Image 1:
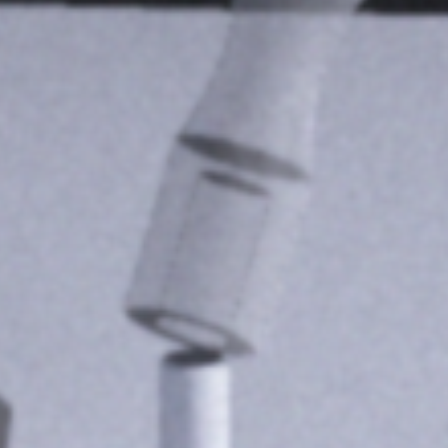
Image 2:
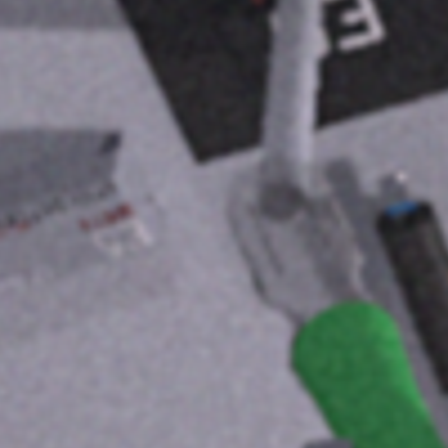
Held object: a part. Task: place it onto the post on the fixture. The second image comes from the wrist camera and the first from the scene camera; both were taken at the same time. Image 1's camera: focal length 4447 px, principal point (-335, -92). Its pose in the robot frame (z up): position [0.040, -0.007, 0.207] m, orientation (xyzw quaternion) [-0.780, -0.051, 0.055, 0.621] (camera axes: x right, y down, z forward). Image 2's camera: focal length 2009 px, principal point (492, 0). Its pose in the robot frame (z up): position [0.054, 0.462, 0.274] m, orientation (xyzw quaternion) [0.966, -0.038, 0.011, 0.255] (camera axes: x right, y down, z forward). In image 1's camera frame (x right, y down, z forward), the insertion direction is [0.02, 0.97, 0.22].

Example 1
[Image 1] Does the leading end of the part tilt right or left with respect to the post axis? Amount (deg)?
Left, 16°
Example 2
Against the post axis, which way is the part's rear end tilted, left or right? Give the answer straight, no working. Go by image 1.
Right
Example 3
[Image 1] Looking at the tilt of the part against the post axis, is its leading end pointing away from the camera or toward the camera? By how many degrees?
Toward, 5°
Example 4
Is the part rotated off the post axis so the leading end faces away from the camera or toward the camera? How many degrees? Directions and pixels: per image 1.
Toward, 5°
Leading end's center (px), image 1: (191, 331)
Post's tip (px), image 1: (193, 358)
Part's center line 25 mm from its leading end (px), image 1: (279, 37)
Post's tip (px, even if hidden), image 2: (281, 205)
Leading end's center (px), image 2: (276, 201)
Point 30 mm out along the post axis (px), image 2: (265, 384)
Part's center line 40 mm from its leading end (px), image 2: (368, 399)
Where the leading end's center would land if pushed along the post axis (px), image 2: (277, 192)
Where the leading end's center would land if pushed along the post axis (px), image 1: (191, 351)
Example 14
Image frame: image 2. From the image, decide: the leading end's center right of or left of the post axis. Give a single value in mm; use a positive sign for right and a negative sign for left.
-0.6
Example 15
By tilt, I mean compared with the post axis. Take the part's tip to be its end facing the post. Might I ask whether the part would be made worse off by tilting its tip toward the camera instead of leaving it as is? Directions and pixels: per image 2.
No
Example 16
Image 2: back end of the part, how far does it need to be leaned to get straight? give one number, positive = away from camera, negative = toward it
+9°
